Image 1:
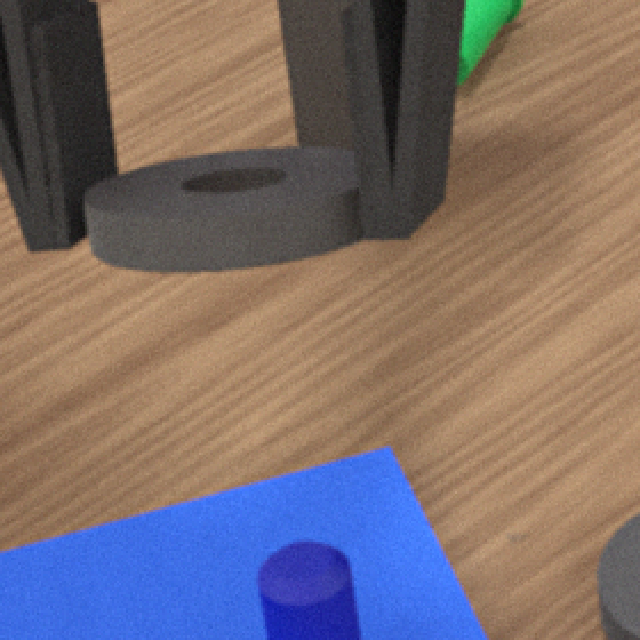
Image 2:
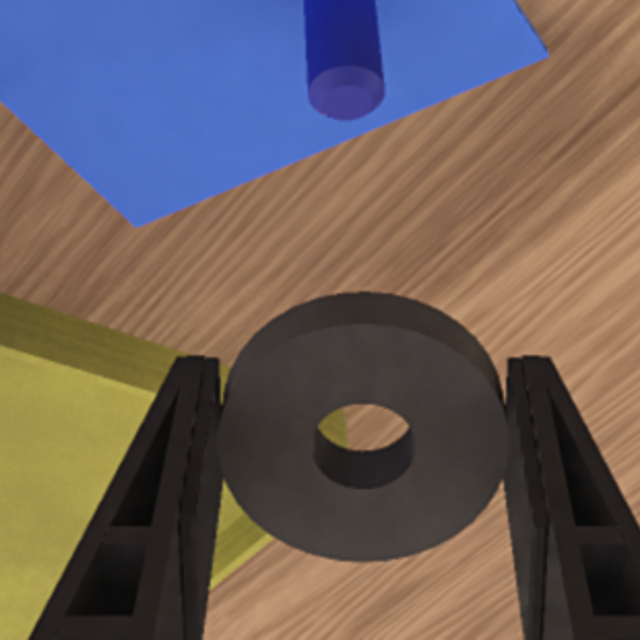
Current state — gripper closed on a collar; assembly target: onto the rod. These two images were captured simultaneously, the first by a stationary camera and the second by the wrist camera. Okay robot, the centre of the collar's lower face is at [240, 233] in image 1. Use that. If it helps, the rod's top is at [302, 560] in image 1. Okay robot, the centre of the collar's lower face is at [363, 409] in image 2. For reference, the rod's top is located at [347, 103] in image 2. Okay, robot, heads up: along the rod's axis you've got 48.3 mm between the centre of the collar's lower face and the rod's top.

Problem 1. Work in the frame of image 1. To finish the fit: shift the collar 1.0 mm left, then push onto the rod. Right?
Not yet. That move goes the wrong way. Swing the collar's tail end 3 degrees left and 19 degrees towards the camera, pivoting on its leading end. Move the collar 1.0 mm right. Then push it straight on.
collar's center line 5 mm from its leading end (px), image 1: [235, 190]
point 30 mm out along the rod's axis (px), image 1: [270, 362]
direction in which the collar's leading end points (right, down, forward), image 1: [0.09, 0.97, 0.23]
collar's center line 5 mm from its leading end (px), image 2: [363, 439]
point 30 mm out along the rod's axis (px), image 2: [360, 276]
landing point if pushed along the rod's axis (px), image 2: [341, 106]
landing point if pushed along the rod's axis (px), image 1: [294, 563]

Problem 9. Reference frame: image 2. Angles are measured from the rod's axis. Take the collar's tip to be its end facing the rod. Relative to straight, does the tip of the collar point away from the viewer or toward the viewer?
away

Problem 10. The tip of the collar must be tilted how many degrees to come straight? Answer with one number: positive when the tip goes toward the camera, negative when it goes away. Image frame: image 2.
+19°
